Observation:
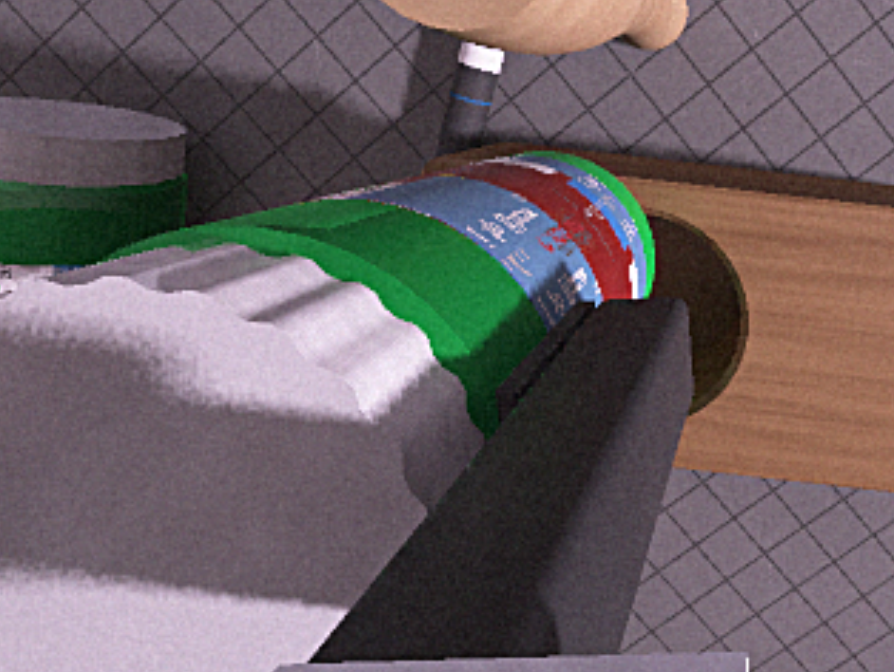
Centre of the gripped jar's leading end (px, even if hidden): (550, 256)
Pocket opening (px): (632, 320)
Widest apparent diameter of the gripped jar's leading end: 197 px
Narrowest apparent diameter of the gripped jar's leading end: 186 px
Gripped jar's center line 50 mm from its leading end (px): (463, 321)
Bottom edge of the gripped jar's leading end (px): (554, 349)
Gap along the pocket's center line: 6 mm
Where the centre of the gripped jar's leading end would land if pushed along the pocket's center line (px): (557, 250)
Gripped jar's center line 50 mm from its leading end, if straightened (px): (454, 329)

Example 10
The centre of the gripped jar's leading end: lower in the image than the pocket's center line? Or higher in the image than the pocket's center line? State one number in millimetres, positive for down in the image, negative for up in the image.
-18

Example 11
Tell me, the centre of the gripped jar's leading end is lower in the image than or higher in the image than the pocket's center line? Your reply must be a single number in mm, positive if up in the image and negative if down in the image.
18

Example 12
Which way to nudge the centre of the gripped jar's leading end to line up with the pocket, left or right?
Right

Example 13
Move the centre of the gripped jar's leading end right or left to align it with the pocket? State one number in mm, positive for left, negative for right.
-18

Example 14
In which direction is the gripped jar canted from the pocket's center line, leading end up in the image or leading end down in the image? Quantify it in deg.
Down, 2°
